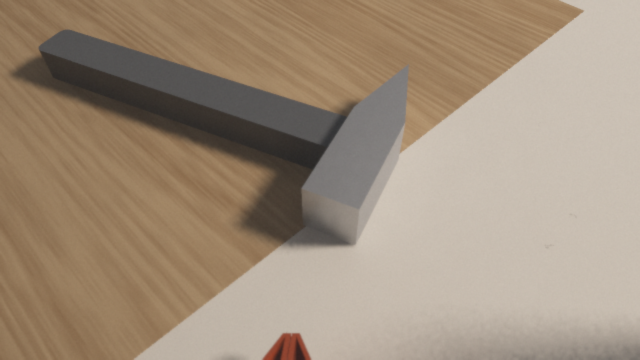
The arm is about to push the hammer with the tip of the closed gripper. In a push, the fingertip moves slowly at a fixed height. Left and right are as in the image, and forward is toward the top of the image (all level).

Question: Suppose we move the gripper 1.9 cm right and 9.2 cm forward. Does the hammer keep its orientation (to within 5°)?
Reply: Yes

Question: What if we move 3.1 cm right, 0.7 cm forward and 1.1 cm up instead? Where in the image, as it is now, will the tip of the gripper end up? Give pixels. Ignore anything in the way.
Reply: (388, 311)

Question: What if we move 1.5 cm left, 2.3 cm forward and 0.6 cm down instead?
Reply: (253, 291)
